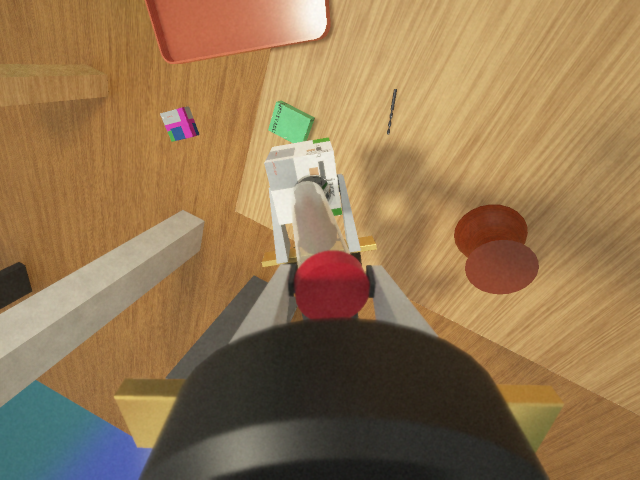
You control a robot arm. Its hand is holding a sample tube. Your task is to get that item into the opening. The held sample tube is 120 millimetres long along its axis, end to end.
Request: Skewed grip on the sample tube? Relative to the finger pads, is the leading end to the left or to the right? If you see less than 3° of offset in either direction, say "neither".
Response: left
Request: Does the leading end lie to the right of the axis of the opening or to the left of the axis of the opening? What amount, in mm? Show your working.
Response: Leading end at x=306, y=197, opening at x=313, y=194
Gap along the axis ≈ 9.5 mm
Pushed straight in, it lands at x=306, y=193
Its miss has a component of 6.4 px to the left
Scale that way ≈ 1.24 px/mm
Offset = 6.4 / 1.24 = 5.2 mm
So: left, 5.2 mm
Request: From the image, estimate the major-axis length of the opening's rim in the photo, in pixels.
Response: 36 px
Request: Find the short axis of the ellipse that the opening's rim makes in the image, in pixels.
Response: 34 px
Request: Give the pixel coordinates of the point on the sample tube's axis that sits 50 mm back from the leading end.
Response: x=314, y=225
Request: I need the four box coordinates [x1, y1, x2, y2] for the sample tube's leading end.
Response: [291, 182, 322, 212]
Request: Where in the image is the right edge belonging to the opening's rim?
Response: x=331, y=193
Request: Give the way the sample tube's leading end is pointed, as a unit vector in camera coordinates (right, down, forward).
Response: [-0.13, -0.47, 0.87]
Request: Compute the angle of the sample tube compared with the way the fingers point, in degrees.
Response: 8°
